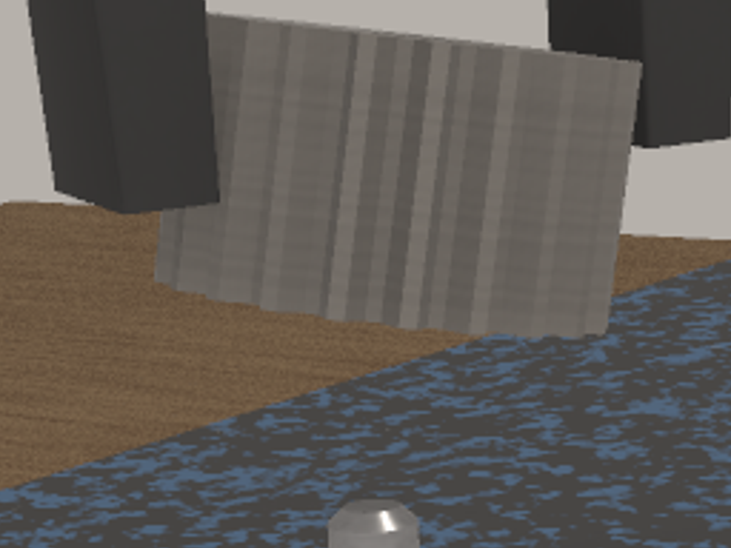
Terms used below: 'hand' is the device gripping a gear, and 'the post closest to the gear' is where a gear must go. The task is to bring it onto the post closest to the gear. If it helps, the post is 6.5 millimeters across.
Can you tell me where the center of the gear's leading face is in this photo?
(380, 303)
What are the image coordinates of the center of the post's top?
(371, 505)
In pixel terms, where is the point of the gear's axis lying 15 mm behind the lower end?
(405, 88)
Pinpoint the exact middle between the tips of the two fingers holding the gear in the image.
(395, 164)
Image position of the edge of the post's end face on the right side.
(400, 504)
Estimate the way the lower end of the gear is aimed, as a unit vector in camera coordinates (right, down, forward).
[-0.11, 0.98, 0.19]
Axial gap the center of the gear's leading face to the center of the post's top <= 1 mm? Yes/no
no
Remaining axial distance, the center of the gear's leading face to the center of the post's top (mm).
15 mm
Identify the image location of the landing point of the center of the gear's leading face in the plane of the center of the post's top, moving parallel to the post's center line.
(392, 504)
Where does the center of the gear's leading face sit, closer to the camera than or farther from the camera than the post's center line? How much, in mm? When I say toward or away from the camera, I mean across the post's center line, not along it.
0 mm
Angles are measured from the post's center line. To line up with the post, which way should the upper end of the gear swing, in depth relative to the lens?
Toward the lens
